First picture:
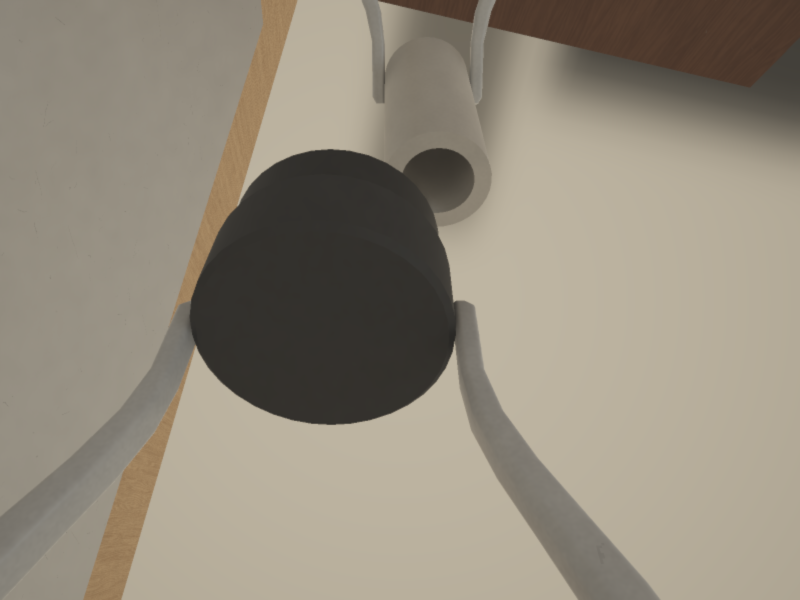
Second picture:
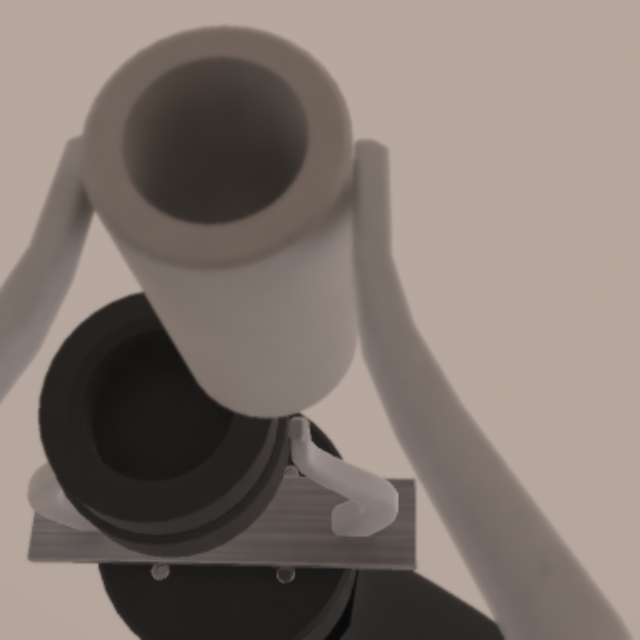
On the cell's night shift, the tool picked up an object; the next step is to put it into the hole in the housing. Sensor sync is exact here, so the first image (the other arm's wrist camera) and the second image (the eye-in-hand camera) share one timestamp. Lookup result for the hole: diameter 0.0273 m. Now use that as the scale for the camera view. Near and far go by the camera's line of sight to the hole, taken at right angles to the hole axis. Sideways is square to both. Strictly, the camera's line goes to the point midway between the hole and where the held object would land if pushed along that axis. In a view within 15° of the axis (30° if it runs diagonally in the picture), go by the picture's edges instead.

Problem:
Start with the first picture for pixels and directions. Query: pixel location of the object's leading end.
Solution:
[437, 181]
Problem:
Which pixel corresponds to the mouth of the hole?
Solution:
[337, 244]
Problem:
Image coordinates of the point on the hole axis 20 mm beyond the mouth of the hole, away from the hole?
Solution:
[343, 197]
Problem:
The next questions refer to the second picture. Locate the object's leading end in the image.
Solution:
[270, 329]
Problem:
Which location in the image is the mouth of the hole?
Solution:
[156, 399]
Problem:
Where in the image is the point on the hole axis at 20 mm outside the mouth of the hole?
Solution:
[137, 365]
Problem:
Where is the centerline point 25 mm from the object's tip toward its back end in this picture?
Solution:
[255, 275]
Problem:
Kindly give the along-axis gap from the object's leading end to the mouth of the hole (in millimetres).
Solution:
32.3 mm
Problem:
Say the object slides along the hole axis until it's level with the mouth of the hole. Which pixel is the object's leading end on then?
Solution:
[282, 390]
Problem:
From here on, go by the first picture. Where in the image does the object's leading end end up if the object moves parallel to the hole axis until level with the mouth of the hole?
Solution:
[444, 253]
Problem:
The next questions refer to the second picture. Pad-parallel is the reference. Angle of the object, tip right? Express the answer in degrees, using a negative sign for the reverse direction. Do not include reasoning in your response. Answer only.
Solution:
1
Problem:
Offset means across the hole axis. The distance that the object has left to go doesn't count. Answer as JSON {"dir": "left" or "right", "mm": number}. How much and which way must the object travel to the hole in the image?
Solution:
{"dir": "left", "mm": 21.1}
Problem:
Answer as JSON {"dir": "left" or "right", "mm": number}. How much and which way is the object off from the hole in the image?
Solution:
{"dir": "right", "mm": 21.1}
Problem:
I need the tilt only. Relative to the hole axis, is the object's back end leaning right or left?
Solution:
left
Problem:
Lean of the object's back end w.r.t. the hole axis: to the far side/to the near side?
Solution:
near side
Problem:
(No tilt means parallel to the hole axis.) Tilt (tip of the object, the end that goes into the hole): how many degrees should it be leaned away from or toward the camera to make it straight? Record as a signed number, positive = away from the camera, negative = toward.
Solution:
-3°
